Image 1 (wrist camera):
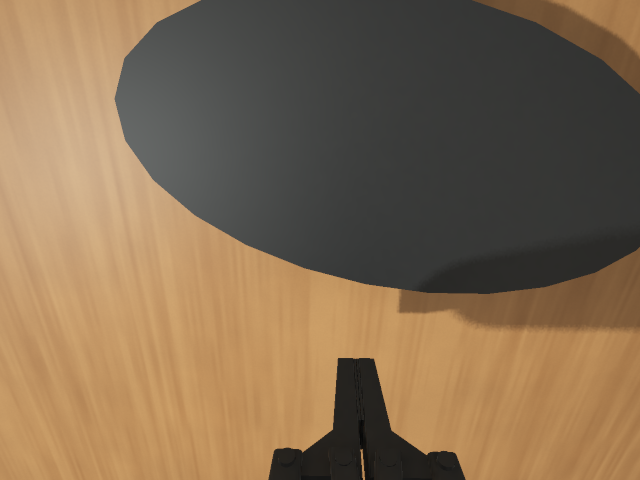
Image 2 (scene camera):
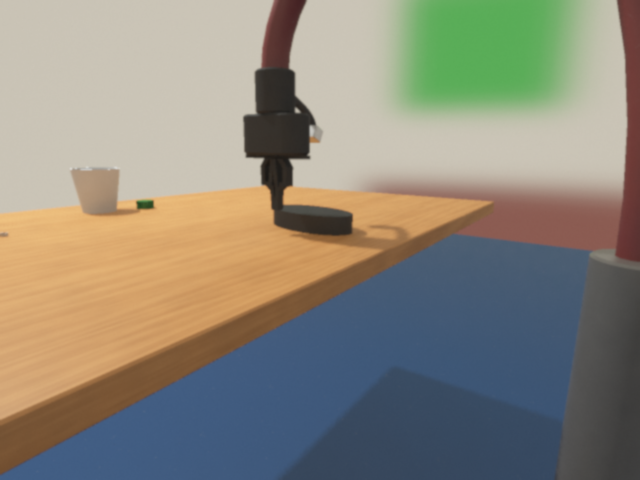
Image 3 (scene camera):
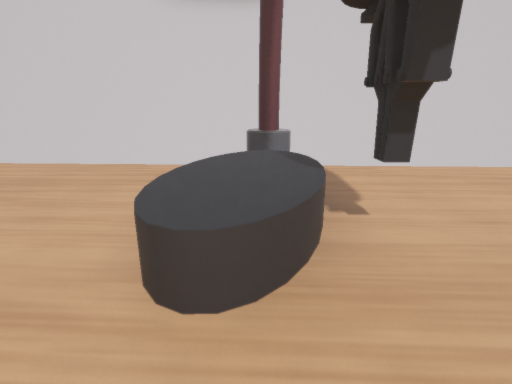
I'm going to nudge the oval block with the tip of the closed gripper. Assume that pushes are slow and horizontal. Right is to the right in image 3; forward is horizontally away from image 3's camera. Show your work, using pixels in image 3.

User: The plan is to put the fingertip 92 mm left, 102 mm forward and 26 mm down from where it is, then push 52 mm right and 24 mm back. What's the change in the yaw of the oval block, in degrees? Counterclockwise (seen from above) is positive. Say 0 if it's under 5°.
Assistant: Center of mass: [247, 196]
Path: [231, 169] to [294, 175]
Looking along the push, its line passes 74 mm left of the center of mass.
Pushing on the left turns it clockwise.
Answer: -25
